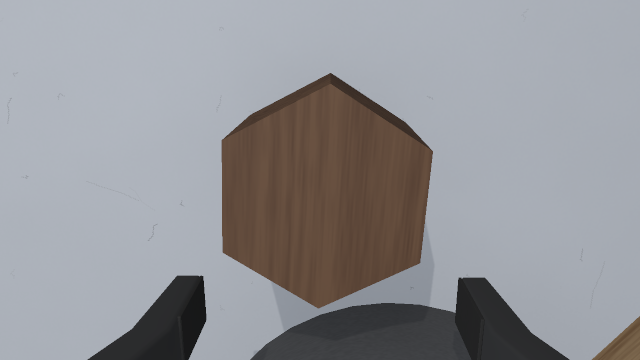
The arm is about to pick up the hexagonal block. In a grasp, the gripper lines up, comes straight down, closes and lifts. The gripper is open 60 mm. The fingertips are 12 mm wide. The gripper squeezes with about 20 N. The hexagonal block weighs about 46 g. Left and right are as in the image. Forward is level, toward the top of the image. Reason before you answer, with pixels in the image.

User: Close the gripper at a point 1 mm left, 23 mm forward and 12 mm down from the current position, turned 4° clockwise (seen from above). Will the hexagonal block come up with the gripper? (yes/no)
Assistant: Open fingertips: (206, 182) and (446, 197)
Their height above the table: 30 mm
Way in: clear.
The fingers overlap it by 10 mm from their tips.
Width at the pads: 46 mm
Once gripped, the pads press on it head-on.
Weight: about 46 g
Center of mass: (325, 180), 0 mm horizontally from the middle of where it's gripped
The pads can hold that.
Answer: yes
